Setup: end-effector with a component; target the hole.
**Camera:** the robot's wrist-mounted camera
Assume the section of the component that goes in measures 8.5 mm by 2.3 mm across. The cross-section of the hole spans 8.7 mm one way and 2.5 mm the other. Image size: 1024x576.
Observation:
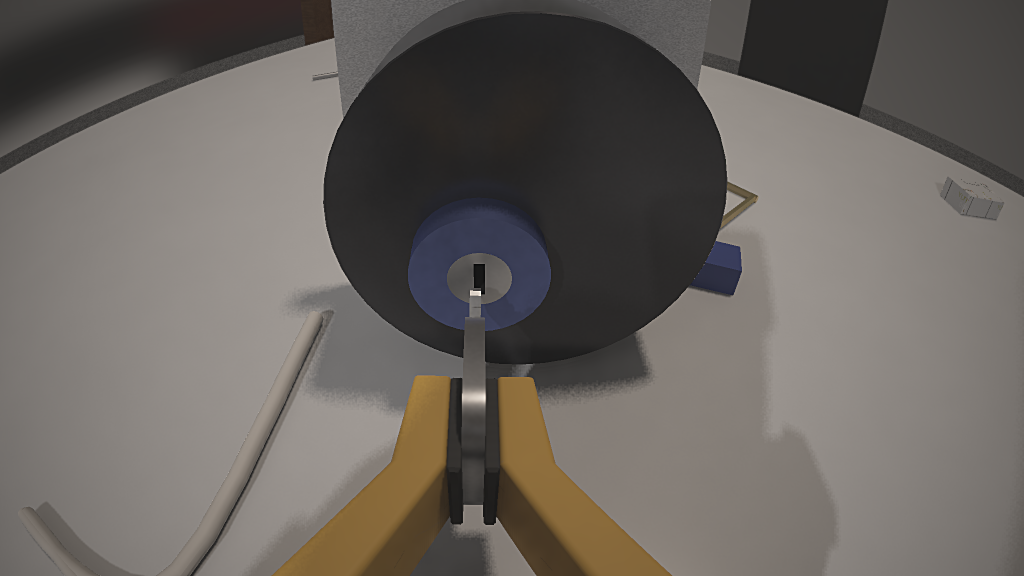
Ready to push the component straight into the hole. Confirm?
No. Shift the component 0.9 mm right. Then push it straight in.
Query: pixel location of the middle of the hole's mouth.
[479, 279]
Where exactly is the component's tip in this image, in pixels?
[475, 292]
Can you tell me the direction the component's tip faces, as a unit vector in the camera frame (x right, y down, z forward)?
[-0.04, -0.61, 0.79]
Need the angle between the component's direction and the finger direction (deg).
0°
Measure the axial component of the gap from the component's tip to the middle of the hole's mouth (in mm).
4.3 mm
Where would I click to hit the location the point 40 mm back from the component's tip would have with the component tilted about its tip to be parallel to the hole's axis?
[476, 451]
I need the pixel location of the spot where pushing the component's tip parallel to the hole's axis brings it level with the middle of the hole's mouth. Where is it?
[475, 280]
